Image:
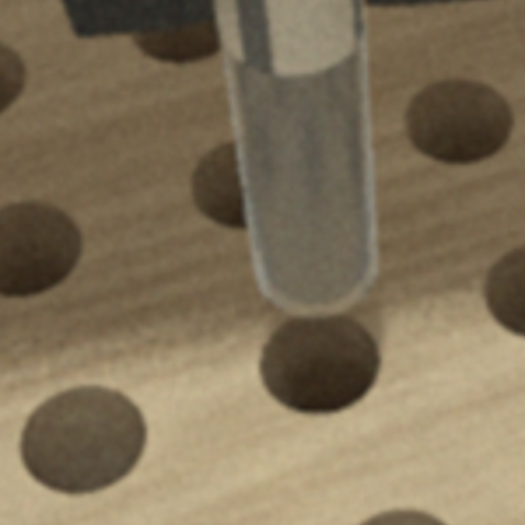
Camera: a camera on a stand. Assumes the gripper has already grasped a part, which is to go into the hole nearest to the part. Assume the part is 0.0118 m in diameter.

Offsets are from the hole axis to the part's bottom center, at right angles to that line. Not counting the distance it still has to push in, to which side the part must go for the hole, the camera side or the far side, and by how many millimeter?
To the far side, 3 mm.
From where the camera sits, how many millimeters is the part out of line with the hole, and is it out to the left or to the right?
1 mm, to the right
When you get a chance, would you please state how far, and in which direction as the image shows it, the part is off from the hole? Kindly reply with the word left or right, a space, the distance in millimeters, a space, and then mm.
right 1 mm
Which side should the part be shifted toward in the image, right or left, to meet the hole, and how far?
Left, 1 mm
